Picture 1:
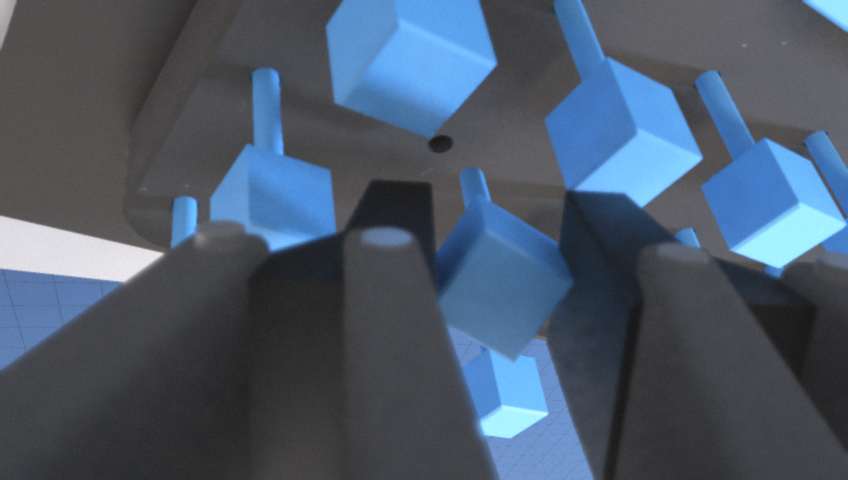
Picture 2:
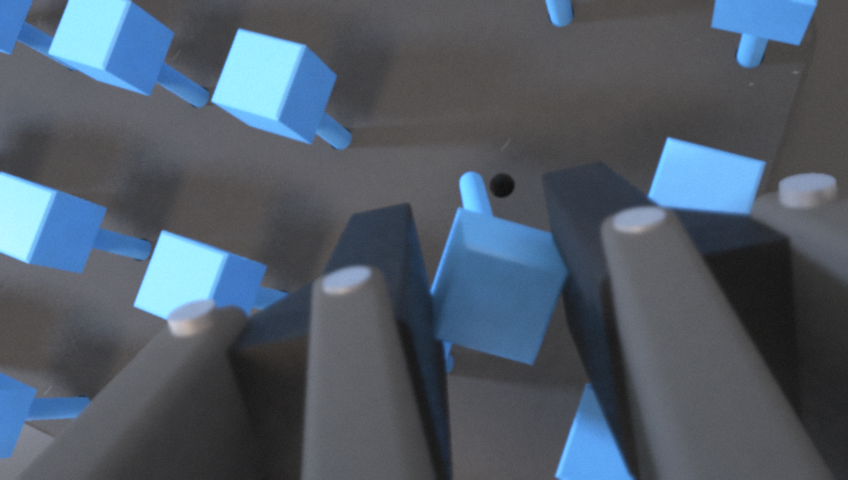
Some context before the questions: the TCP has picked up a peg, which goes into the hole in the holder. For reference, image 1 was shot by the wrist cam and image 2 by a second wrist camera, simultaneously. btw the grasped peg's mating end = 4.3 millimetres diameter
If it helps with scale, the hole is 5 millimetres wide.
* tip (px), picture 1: (471, 177)
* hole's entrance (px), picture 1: (440, 144)
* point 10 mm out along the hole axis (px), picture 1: (449, 184)
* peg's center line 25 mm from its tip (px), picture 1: (482, 222)
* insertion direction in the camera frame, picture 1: [-0.14, -0.80, 0.58]
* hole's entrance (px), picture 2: (502, 185)
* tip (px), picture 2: (471, 183)
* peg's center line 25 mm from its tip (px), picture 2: (482, 228)
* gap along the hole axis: 9.5 mm
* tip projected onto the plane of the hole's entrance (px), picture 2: (482, 194)
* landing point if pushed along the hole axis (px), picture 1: (462, 139)

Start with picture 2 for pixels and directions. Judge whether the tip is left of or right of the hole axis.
left

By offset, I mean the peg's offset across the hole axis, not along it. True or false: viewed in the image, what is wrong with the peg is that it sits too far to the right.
False

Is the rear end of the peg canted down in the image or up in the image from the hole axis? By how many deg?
30.6° down

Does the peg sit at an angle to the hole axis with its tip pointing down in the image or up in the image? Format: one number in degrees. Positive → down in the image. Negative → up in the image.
-30.6

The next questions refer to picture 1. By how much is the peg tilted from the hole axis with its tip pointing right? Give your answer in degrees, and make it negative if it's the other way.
+0.6
